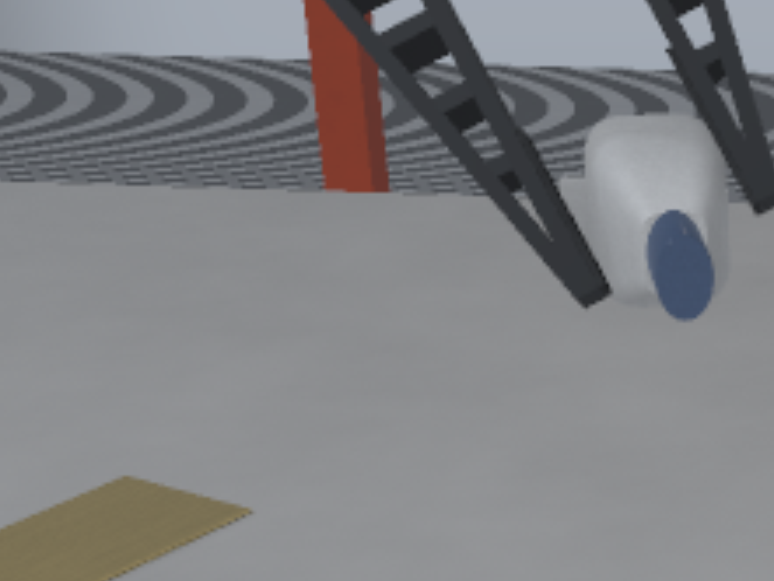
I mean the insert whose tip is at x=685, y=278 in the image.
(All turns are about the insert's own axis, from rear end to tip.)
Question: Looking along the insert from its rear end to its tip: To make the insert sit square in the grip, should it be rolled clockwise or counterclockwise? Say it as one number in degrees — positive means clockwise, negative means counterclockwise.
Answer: 26.0
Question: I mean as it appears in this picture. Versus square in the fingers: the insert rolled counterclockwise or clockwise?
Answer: Clockwise
